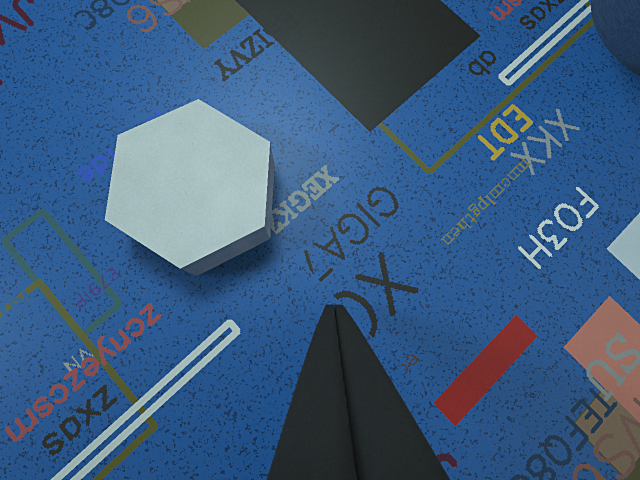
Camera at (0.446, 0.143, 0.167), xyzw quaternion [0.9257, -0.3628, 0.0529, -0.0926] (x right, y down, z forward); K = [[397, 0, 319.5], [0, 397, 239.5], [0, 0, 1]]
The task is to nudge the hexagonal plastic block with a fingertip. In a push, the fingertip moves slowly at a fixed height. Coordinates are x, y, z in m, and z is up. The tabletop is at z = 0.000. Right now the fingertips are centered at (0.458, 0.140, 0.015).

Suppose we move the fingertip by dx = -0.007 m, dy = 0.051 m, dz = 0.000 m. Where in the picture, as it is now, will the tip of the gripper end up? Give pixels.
(231, 223)

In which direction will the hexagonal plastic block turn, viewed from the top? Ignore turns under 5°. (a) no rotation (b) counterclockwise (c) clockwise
a
